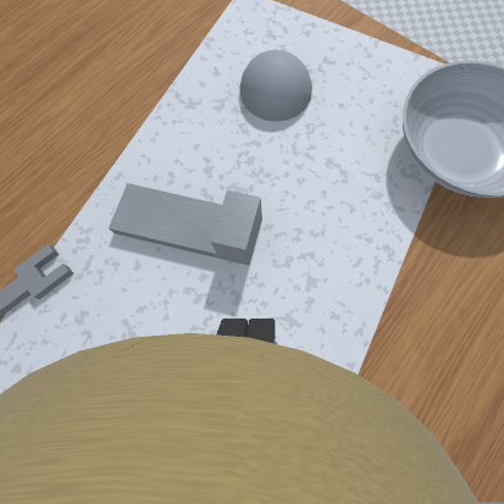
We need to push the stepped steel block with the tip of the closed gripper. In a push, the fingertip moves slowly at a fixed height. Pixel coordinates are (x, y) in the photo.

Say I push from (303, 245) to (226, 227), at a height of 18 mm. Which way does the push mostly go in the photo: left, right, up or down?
left

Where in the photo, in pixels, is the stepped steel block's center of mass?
(204, 224)

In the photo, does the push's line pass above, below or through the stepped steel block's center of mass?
Through it

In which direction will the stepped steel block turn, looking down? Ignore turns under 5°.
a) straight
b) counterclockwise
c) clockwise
a
